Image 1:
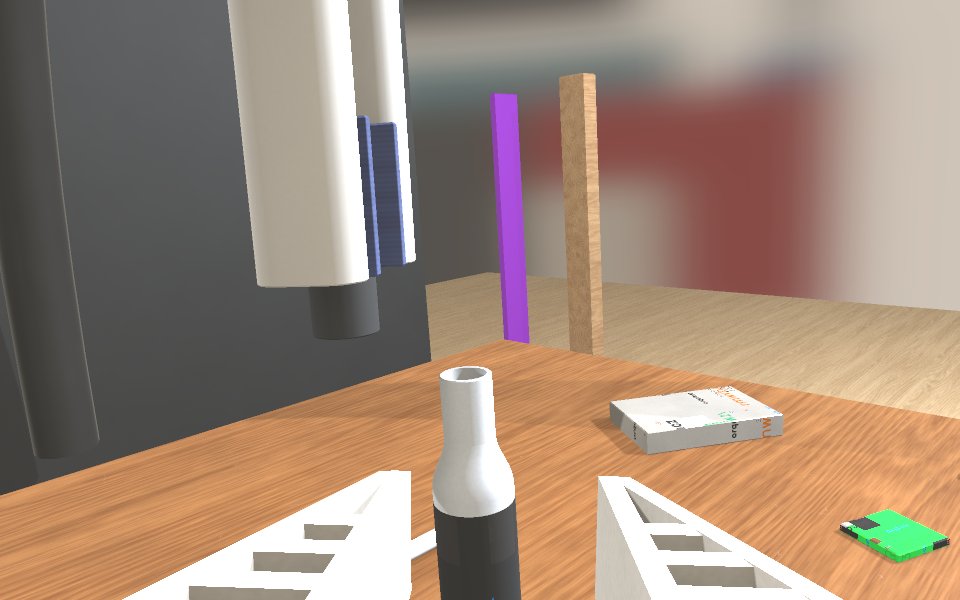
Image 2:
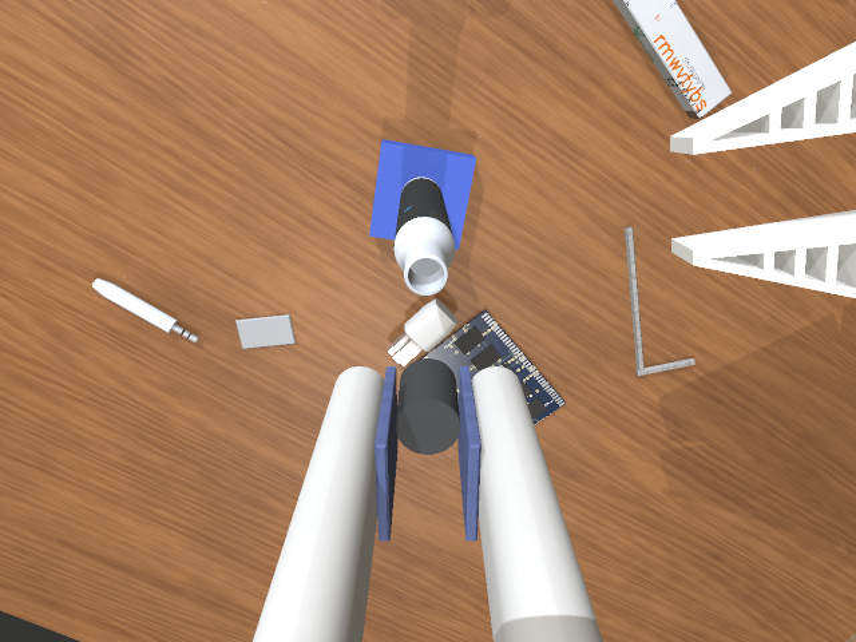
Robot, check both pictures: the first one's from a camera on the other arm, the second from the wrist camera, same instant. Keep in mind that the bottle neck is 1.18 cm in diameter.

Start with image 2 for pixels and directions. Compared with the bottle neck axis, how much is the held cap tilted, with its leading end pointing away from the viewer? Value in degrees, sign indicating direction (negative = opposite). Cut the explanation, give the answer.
1

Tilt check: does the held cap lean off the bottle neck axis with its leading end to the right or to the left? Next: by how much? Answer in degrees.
1° right

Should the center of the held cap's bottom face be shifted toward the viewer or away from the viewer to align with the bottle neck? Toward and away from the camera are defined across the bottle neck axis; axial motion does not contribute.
toward
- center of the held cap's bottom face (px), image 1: (346, 332)
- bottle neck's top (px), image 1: (465, 373)
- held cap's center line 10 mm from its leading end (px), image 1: (342, 289)
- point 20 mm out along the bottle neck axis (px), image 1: (459, 285)
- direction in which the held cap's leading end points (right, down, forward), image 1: [0.05, 0.98, 0.17]
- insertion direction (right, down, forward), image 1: [0.06, 0.98, 0.18]
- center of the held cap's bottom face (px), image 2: (427, 383)
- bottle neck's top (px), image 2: (426, 275)
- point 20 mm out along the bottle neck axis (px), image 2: (427, 301)
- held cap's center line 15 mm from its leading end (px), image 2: (427, 412)
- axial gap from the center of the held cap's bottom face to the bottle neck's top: 9.9 mm
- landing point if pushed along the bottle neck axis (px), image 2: (427, 366)
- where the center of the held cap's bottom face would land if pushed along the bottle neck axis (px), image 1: (350, 374)
